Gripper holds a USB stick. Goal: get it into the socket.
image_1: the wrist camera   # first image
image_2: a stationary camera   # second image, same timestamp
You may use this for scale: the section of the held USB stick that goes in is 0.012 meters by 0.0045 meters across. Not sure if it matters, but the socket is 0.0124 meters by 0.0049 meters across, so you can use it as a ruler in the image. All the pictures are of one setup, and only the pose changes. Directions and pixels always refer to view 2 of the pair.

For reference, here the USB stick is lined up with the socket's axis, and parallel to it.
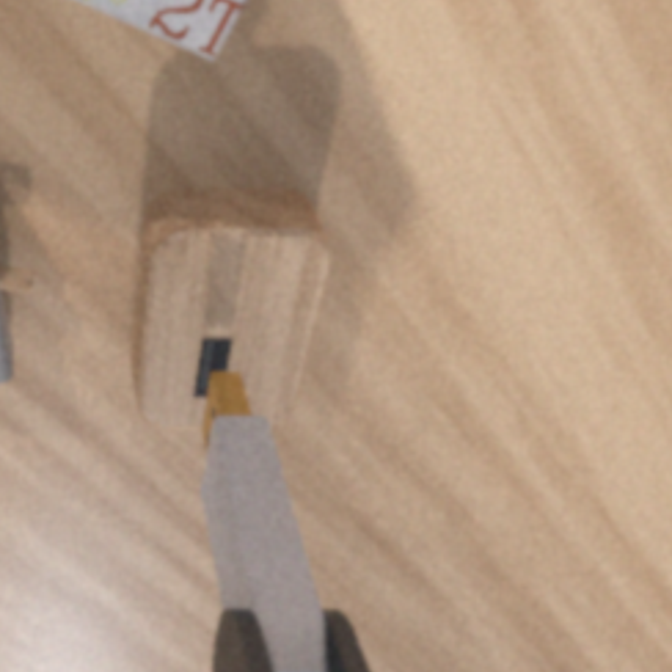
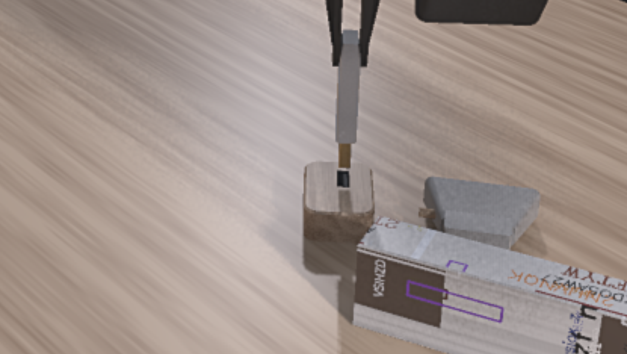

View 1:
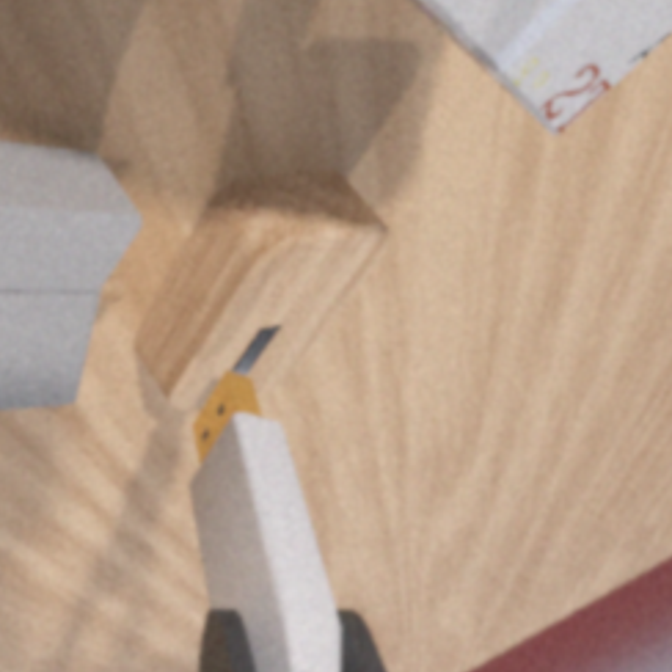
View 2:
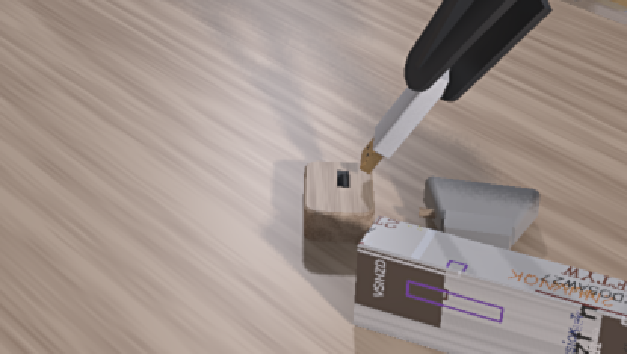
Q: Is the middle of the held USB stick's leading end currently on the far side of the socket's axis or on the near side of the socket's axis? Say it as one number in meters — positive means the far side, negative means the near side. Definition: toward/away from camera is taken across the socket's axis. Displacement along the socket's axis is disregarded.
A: 0.0039
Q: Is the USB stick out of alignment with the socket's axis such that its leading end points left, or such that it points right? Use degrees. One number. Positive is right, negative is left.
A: -29
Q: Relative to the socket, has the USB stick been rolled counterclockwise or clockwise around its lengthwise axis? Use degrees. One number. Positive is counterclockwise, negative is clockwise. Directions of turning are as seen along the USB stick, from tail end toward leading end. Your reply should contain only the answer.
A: -4
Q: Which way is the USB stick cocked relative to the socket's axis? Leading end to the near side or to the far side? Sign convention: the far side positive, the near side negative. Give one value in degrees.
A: 8
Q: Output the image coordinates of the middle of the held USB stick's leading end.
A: (365, 163)
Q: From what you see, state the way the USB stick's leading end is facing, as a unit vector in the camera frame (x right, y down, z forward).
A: [-0.46, 0.69, 0.55]

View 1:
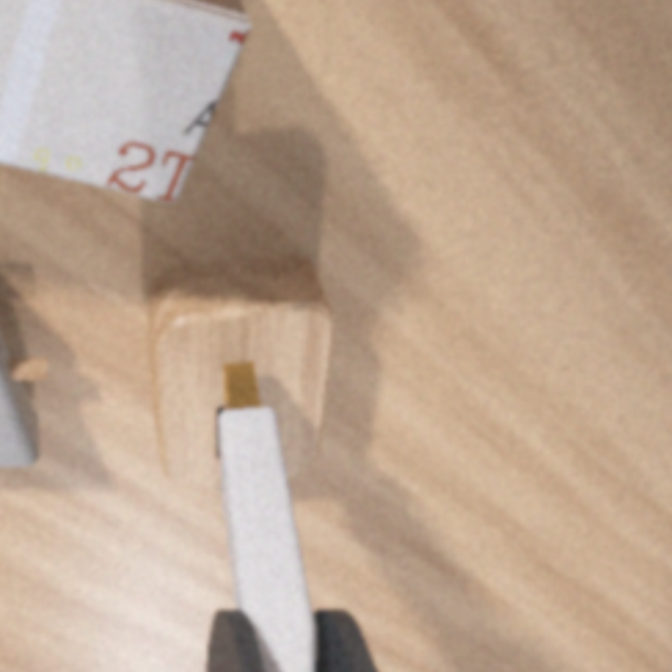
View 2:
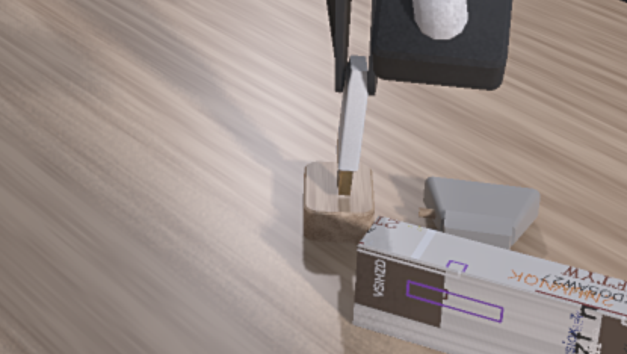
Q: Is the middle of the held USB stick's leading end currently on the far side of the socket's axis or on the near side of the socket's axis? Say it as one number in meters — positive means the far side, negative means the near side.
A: -0.0129
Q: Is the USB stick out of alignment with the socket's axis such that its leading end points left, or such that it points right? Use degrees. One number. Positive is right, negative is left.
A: -3
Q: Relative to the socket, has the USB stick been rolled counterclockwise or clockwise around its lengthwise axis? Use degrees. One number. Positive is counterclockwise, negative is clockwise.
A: 2
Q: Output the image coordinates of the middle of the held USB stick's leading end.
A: (343, 187)
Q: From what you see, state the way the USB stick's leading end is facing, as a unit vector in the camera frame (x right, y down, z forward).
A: [-0.05, 0.89, 0.45]

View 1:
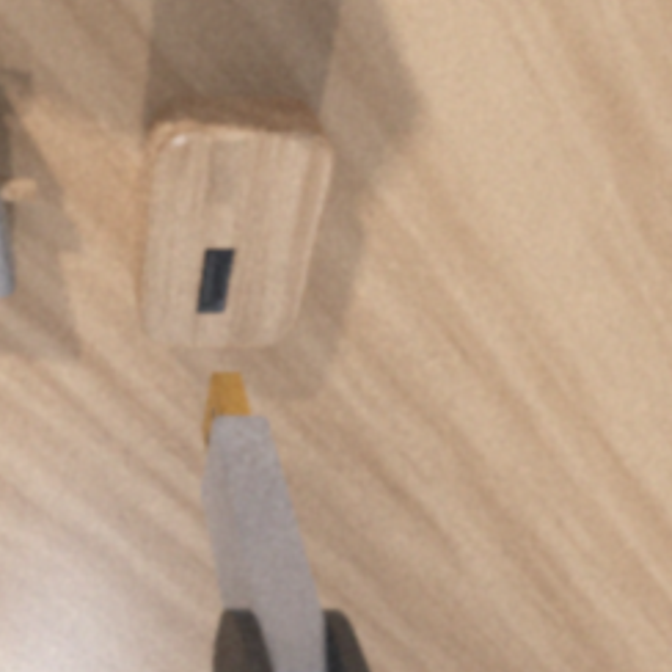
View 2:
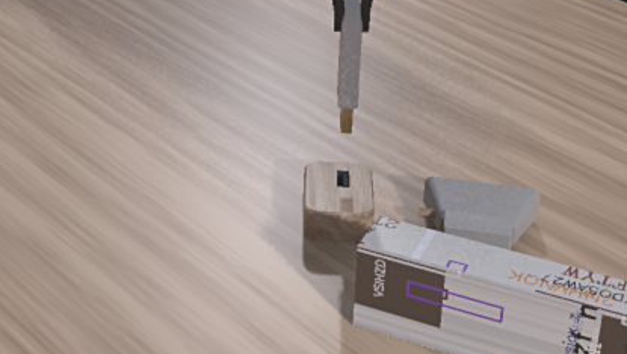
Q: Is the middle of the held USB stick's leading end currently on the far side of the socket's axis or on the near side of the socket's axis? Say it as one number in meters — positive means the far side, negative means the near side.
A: 0.0102
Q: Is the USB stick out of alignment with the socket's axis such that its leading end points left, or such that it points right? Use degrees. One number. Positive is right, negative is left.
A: 0
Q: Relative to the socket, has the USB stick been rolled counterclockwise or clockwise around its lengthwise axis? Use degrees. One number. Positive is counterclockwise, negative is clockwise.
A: 0
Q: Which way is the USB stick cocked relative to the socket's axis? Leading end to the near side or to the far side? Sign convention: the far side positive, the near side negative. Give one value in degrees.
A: 0
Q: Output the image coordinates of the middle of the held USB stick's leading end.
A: (345, 126)
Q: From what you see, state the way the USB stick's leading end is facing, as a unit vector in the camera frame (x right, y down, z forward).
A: [0.01, 0.89, 0.45]

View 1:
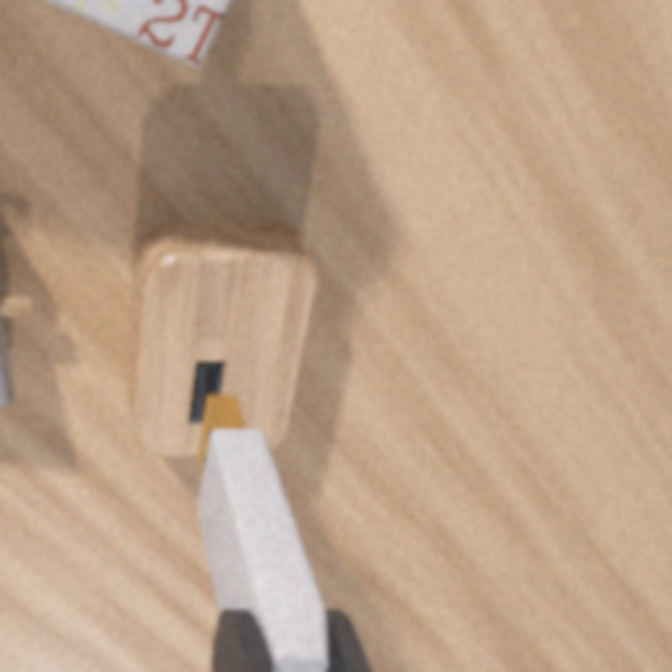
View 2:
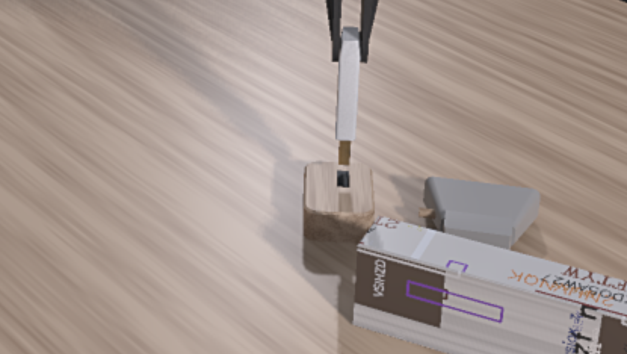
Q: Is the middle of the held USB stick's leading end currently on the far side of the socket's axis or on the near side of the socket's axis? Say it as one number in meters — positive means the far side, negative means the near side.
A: 0.0001
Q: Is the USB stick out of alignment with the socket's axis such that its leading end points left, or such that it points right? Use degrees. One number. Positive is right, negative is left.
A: 0
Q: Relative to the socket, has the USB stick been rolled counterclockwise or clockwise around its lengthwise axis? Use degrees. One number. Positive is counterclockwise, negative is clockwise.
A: -2
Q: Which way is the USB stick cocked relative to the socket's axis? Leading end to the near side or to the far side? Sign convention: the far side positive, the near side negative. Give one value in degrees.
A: 0
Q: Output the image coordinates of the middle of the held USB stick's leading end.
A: (344, 157)
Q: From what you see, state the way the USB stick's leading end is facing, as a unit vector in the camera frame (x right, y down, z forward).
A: [0.01, 0.89, 0.45]
